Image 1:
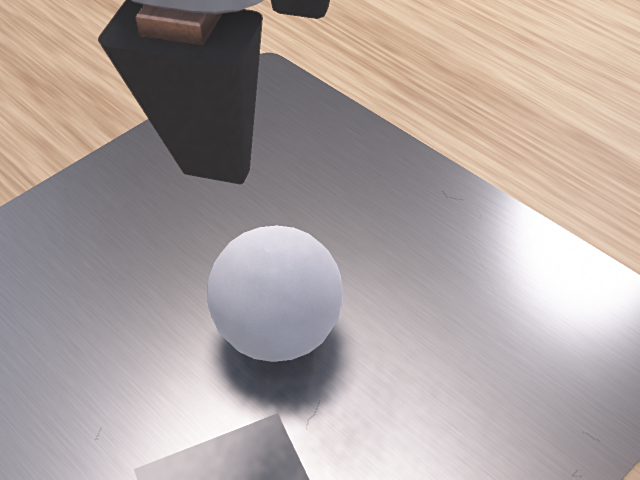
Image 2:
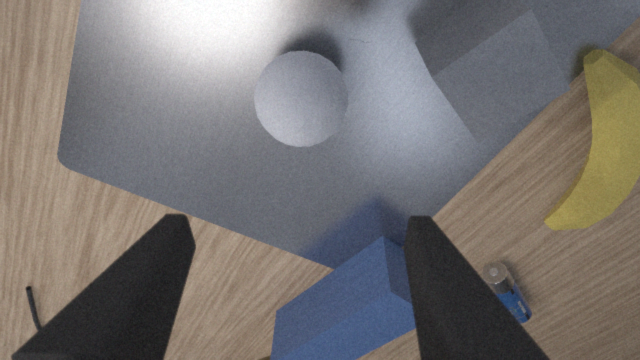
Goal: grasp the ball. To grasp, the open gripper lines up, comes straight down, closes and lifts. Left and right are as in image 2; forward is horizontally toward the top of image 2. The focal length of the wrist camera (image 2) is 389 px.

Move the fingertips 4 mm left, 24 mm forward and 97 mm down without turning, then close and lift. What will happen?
A finger catches its edge, and pushes it aside.

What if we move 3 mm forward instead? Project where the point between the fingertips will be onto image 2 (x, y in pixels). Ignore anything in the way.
(298, 226)

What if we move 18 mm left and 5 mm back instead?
(246, 240)

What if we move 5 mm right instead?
(314, 231)

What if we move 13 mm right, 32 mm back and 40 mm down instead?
(334, 217)
